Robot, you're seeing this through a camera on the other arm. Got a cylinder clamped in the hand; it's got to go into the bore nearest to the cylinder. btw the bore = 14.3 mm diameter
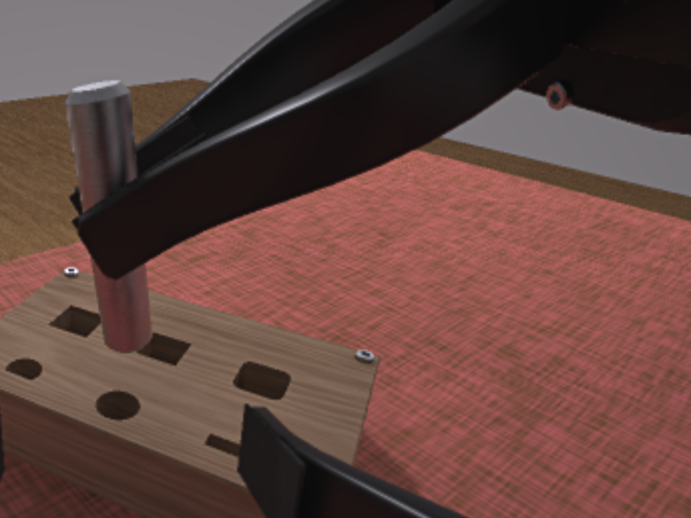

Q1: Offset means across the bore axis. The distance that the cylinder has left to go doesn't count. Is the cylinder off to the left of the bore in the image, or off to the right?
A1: It's off to the right.
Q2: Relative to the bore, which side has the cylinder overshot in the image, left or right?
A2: Right
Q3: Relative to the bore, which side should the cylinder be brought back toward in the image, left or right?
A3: Left
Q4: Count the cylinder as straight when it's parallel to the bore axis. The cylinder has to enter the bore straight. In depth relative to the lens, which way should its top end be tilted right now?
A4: Toward the lens
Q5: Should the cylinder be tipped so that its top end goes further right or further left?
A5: right
